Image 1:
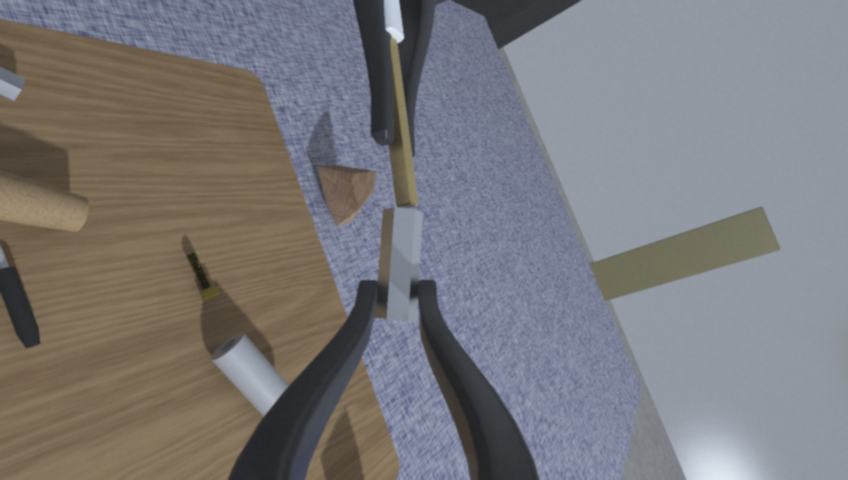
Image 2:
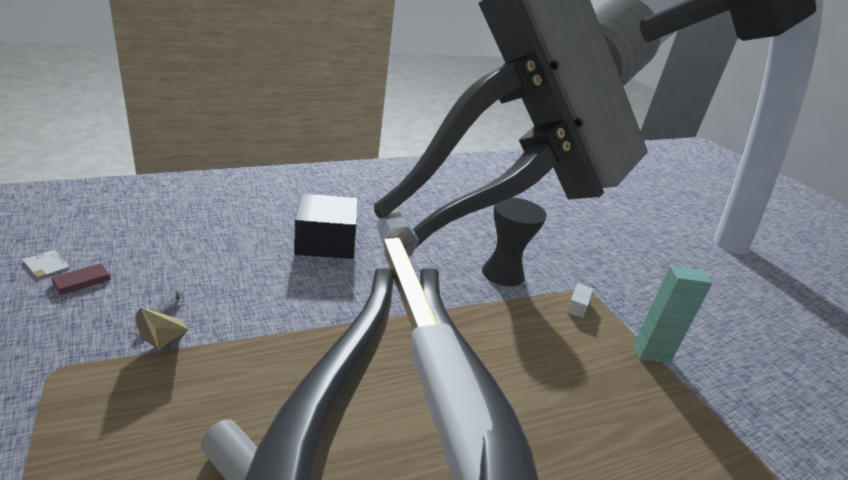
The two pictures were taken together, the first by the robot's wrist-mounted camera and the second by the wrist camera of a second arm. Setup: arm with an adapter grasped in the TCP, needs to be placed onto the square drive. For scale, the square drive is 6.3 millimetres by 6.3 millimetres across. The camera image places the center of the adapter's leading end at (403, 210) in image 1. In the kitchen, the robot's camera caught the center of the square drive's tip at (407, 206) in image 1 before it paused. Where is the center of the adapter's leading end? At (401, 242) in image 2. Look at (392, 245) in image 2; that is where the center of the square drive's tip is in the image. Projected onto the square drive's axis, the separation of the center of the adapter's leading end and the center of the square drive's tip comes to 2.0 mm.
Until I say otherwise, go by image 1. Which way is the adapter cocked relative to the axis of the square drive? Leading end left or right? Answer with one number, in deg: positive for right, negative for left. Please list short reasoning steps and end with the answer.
Leading end at (403, 210)
30 mm back along its center line: (397, 294)
If it were straight, that would be at (413, 294)
The difference has a component of 16.4 px left
At about 2.86 px/mm, that's 16.4 / 2.86 = 5.7 mm
Its rear end leans asin(5.7 / 30) = 11° that way, so its leading end points right
=> 11
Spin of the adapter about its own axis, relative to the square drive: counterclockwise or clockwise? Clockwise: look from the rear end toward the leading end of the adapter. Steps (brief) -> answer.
Across its leading end, its midline runs from (384, 208) to (421, 212)
Matched to the square drive, that would run from (386, 210) to (420, 210)
So it's rolled about 35° clockwise
=> clockwise
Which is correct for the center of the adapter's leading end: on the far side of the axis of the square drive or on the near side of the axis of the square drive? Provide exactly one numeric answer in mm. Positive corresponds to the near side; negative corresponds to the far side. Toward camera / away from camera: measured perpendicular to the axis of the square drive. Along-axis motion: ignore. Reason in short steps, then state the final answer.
Image 1: leading end at (403, 210), square drive at (407, 206)
Image 2: leading end at (401, 242), square drive at (392, 245)
Let g be the gap along the axis, d the offset away from image 1's camera, and s the offset to the right in image 1
s ≈ -1.8 mm
In image 1 it looks 1.2 mm out along the axis: 0.98 g + 0.21 d = 1.2
In image 2 it looks 3.8 mm across the axis (right is positive): -0.99 d - 0.14 s = 3.8
Solving: g = 2.0 mm, d = -3.6 mm
=> 3.6
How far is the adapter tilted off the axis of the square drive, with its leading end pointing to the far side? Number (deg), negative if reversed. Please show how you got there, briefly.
If it were straight, the adapter would be seen about 78° from end-on
It's seen about 80° from end-on
Its rear end leans 80 - 78 = 2° to the far side, so its leading end points to the near side
=> -2
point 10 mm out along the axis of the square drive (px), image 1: (410, 233)
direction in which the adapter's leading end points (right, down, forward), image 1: [0.06, -0.99, 0.12]
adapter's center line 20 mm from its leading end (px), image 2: (395, 231)
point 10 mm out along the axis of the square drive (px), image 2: (387, 235)
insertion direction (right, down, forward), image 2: [0.22, 0.40, -0.89]
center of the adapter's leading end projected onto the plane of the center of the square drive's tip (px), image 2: (401, 244)
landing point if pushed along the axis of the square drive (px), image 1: (402, 205)
